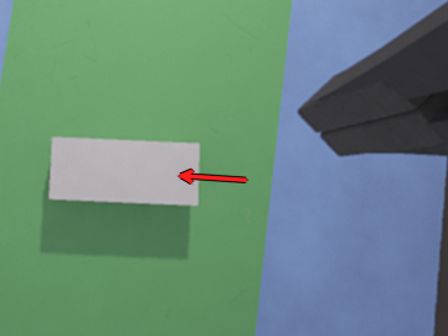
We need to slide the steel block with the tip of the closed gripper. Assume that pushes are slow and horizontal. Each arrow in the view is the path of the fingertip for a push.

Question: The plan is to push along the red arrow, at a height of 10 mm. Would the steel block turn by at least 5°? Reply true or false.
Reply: false
